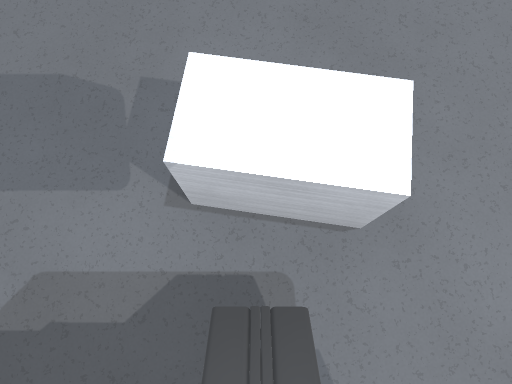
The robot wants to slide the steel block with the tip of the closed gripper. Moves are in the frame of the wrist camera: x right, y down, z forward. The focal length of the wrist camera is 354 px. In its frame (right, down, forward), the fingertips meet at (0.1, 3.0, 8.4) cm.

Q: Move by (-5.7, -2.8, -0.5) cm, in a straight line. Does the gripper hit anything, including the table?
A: No

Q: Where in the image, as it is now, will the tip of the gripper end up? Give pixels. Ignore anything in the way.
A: (3, 200)

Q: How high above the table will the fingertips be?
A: 3.0 cm
